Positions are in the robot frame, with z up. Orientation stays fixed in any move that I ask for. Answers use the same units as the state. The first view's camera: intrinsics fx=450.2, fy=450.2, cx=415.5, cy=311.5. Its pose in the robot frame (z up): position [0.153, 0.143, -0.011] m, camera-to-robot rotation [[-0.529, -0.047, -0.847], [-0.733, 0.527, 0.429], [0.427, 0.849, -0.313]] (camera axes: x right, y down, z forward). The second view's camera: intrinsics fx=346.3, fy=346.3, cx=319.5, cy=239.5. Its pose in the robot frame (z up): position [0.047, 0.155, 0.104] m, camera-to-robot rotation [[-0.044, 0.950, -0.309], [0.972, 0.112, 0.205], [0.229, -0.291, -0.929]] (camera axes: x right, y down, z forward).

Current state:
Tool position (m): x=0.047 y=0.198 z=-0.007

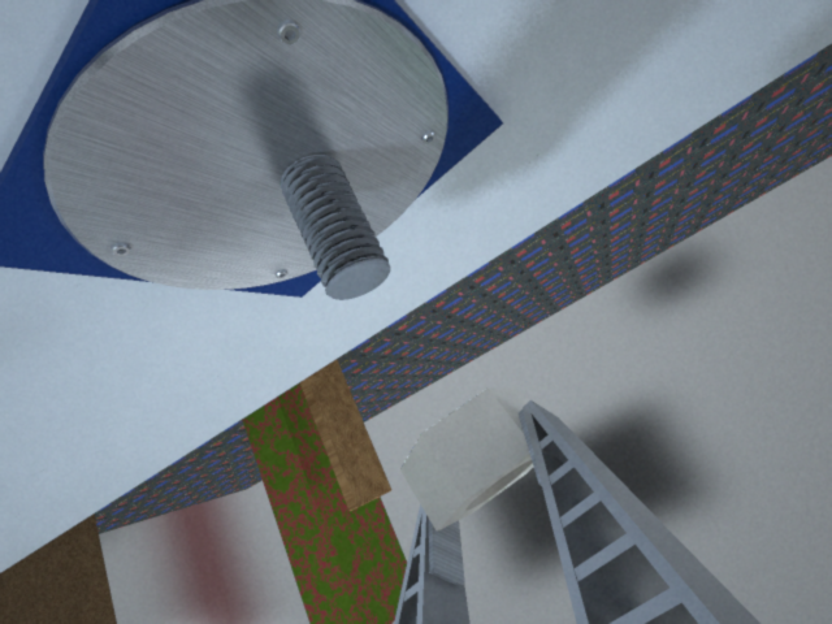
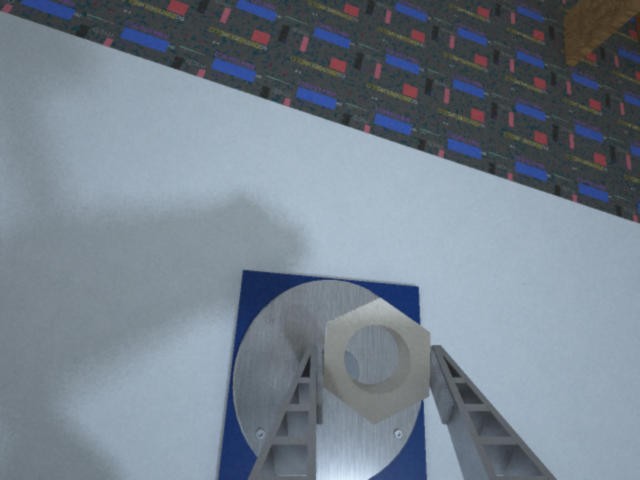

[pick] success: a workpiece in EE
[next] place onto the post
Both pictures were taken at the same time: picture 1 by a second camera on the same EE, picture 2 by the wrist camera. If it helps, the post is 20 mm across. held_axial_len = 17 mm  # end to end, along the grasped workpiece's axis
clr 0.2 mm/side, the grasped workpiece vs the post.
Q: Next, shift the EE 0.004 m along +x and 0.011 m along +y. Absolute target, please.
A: x=0.051 y=0.209 z=-0.007
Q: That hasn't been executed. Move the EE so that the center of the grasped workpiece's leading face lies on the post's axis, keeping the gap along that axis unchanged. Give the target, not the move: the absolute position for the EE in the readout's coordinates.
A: x=0.055 y=0.201 z=-0.007
